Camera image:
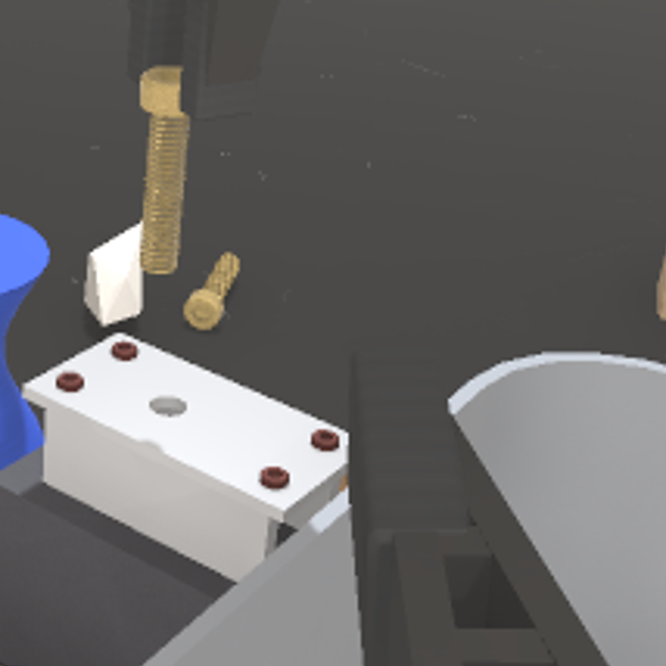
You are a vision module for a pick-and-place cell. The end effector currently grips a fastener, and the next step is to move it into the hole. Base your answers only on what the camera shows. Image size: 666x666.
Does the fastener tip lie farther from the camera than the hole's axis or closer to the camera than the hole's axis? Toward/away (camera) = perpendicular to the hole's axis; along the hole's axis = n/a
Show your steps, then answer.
Bottom at [158, 265], hole at [168, 406]
Gap along the axis ≈ 26.6 mm
Pushed straight in, it lands at [146, 413]
Its miss has a component of 8.9 px closer to the camera
Scale that way ≈ 3.22 px/mm
Offset = 8.9 / 3.22 = 2.8 mm
Answer: Closer

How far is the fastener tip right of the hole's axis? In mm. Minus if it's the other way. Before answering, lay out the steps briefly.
Bottom at [158, 265], hole at [168, 406]
Gap along the axis ≈ 26.6 mm
Pushed straight in, it lands at [146, 413]
Its miss has a component of 21.5 px left
Scale that way ≈ 6.16 px/mm
Offset = 21.5 / 6.16 = 3.5 mm
Answer: -3.5

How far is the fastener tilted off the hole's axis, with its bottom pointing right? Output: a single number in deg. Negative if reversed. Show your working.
Bottom at [158, 265]
30 mm back along its center line: [173, 80]
If it were straight, that would be at [173, 80]
The difference has a component of 0.0 px left
At about 6.91 px/mm, that's 0.0 / 6.91 = 0.0 mm
Its rear end leans asin(0.0 / 30) = 0° that way
Answer: 0
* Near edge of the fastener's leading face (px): [157, 274]
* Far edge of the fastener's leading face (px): [158, 257]
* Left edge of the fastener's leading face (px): [139, 264]
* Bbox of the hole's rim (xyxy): [149, 396, 187, 416]
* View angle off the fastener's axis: 64°
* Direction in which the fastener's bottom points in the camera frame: [-0.07, 0.88, 0.47]
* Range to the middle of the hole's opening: 26.0 cm
